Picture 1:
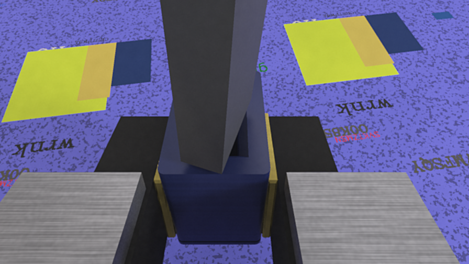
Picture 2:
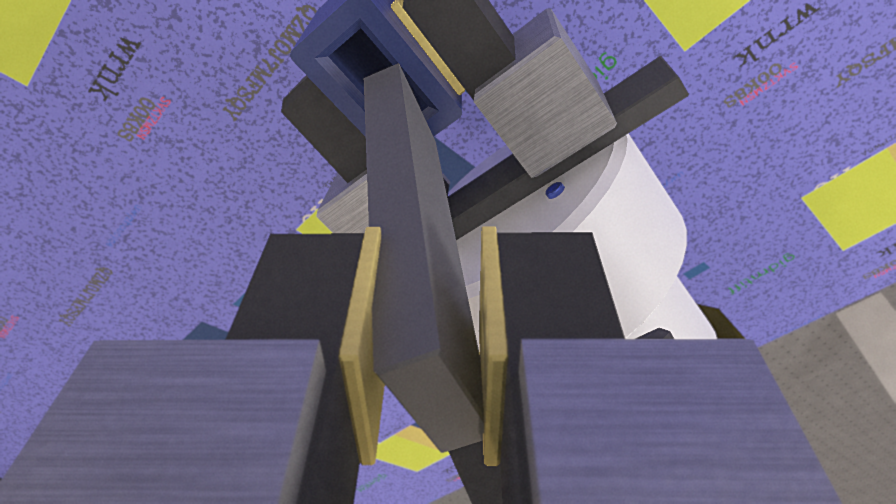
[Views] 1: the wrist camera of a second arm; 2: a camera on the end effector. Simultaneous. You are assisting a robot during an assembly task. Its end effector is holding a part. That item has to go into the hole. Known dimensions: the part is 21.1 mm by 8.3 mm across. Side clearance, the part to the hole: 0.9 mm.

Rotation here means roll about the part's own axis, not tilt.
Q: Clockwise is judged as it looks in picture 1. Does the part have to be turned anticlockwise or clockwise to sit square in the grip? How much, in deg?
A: clockwise, 20 degrees
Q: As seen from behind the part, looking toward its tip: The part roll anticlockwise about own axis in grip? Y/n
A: yes
